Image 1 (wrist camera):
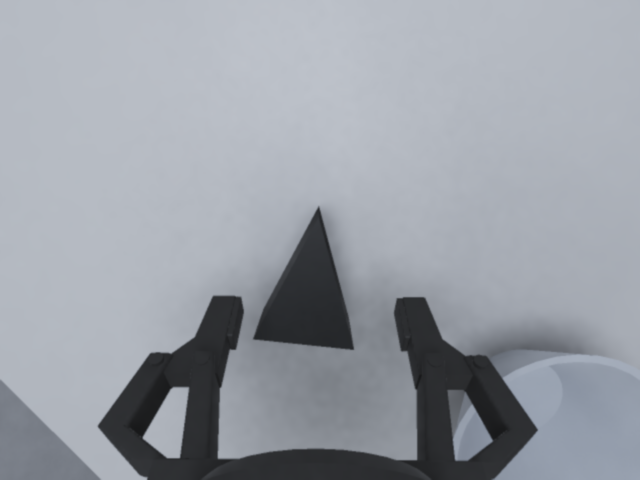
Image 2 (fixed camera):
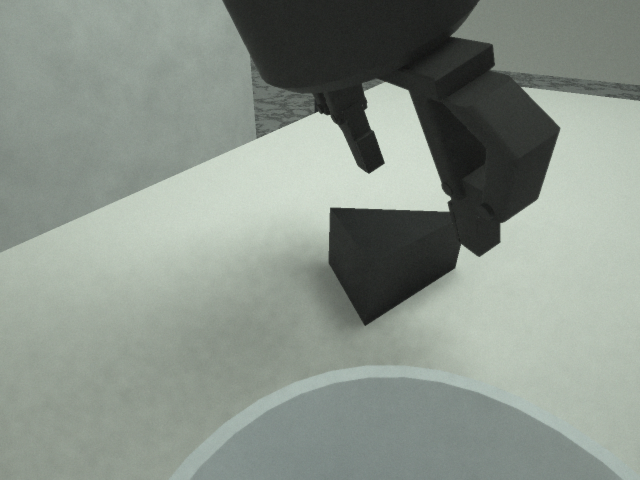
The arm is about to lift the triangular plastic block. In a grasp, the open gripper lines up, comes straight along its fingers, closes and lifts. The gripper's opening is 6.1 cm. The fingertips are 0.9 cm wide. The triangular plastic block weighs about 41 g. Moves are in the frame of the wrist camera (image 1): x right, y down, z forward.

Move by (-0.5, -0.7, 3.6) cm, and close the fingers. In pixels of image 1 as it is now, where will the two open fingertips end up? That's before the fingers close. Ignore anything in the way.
(248, 276) and (370, 277)

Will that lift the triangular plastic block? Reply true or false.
true

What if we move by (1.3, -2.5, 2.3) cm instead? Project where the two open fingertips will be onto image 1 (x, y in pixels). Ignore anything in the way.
(280, 241) and (412, 242)

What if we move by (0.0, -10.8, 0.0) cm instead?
(243, 33) and (394, 35)

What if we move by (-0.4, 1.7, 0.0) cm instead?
(232, 346) and (384, 348)

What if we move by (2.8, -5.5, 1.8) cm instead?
(313, 173) and (449, 174)

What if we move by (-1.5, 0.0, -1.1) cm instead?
(197, 309) and (361, 311)

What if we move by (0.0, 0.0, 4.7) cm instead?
(261, 287) and (376, 288)

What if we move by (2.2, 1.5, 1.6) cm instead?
(298, 330) and (436, 331)
